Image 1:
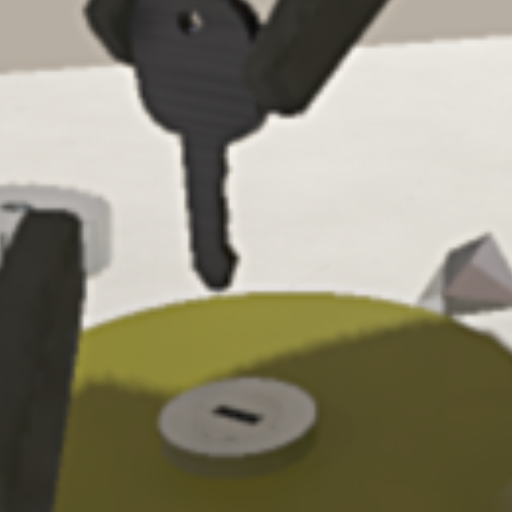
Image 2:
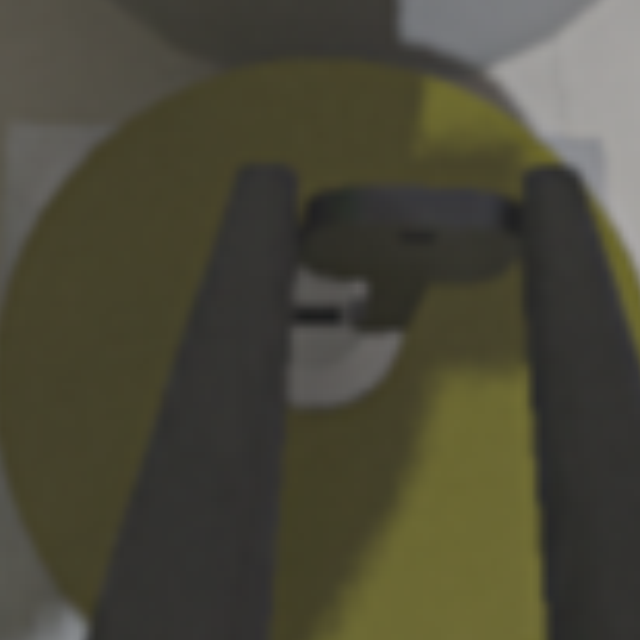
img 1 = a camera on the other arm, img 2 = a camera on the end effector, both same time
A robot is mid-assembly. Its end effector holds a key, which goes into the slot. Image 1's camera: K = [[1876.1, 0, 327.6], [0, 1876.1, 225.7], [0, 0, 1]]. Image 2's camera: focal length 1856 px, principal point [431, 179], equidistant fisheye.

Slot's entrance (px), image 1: [237, 415]
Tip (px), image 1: [219, 288]
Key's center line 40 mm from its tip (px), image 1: [197, 32]
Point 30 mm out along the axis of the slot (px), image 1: [221, 231]
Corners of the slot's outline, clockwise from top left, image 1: [209, 413], [221, 405], [265, 417], [254, 425]
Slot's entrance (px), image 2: [312, 316]
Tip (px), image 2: [371, 324]
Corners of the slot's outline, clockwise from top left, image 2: [281, 304], [343, 305], [344, 327], [281, 327]
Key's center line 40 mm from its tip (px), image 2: [415, 224]
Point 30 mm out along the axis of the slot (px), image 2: [333, 250]
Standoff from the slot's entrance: 17.5 mm
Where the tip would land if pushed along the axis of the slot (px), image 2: [356, 357]
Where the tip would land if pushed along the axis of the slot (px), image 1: [228, 391]
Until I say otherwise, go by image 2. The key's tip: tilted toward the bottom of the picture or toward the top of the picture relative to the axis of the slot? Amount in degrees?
0°
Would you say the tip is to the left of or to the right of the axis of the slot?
Right
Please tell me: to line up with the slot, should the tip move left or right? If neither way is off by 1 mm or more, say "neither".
Left
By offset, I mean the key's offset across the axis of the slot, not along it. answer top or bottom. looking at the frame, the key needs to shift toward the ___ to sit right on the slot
top
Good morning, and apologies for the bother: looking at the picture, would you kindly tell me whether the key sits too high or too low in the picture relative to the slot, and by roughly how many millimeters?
Too low, by 5.3 mm
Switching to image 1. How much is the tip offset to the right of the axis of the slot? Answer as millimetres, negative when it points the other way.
-1.1
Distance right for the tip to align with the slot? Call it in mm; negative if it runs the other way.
1.1
